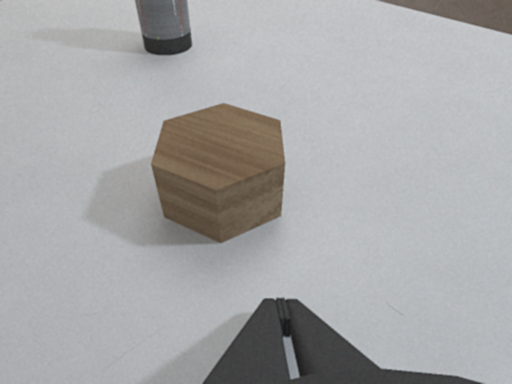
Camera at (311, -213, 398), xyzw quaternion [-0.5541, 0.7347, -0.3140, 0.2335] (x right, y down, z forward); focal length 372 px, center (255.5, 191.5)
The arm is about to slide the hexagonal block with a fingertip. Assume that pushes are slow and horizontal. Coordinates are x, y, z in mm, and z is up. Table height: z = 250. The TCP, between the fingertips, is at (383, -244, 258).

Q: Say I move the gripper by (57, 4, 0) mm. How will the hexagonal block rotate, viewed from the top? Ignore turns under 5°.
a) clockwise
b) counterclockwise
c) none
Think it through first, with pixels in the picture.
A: The push goes from (280, 305) to (236, 210).
In the picture, it goes mostly up.
The center of mass is at (222, 168). Projected to the push's height, it's at (223, 183).
The push's line passes through the center of mass.
Pushing up, through the center of mass, slides it with almost no turn.
Answer: c

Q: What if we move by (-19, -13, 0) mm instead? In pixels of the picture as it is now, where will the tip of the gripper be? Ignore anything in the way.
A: (327, 341)

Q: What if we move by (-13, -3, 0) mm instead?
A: (299, 333)

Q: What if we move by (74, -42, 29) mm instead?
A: (312, 131)
